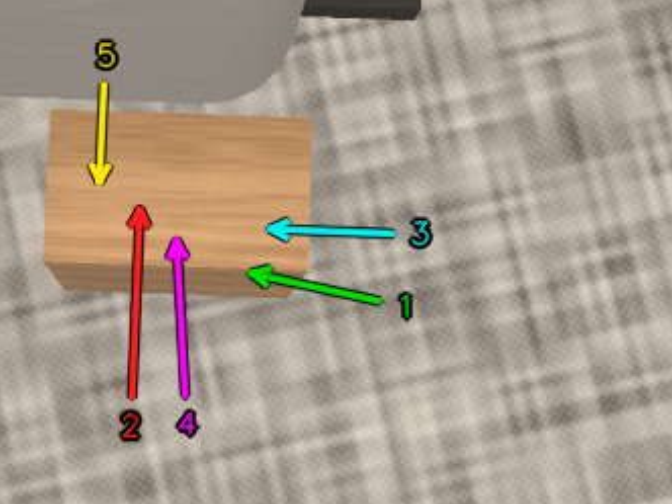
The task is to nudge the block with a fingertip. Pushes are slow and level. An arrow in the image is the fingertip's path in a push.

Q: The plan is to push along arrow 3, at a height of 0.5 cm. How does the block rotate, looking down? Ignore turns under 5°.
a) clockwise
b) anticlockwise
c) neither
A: c
